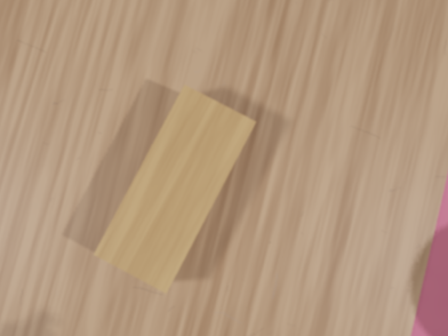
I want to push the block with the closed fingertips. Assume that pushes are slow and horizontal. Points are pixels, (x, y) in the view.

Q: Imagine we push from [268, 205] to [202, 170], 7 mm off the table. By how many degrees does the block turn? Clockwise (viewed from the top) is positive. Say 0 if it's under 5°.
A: -18
